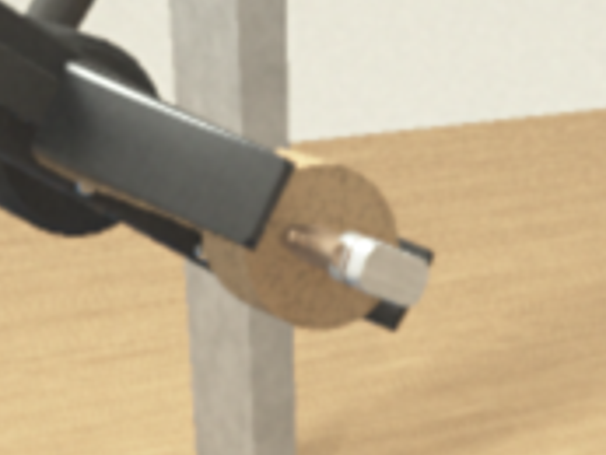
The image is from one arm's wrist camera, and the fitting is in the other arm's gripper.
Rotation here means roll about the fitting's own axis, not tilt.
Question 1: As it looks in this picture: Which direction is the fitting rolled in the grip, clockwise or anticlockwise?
anticlockwise
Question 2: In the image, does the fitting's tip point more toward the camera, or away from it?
toward
